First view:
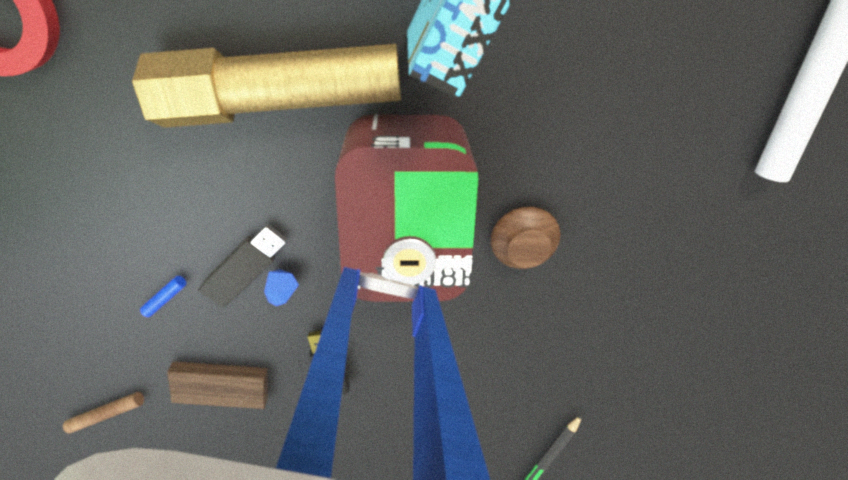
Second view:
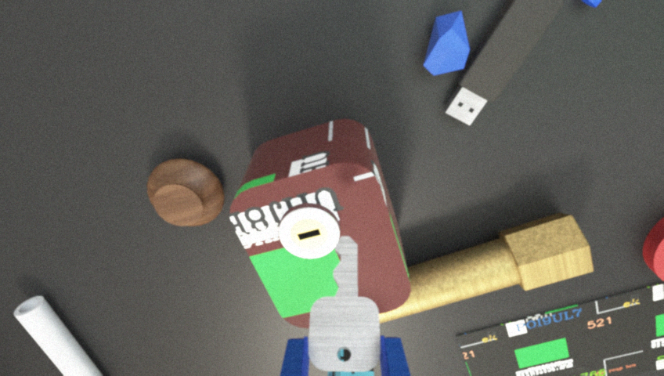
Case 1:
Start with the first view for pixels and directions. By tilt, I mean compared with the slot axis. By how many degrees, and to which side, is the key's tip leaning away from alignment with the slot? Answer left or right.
8.6 degrees, left
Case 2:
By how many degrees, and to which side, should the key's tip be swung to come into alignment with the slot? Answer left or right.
8.6 degrees, right
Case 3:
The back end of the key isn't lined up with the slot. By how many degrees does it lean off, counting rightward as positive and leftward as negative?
+8.6°
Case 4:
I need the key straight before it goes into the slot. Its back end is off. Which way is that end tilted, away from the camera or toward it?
Toward the camera.
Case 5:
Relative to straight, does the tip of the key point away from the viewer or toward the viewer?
away
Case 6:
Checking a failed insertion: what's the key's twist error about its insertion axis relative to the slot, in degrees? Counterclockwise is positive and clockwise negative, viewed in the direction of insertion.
-16.5°
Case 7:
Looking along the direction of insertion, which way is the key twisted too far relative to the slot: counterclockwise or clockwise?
clockwise
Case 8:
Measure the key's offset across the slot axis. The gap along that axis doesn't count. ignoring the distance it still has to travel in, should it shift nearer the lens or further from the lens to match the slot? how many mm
nearer the lens, 1.6 mm
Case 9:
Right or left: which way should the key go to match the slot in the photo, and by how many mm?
Right, 13.7 mm
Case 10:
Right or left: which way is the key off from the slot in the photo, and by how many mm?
Left, 13.7 mm
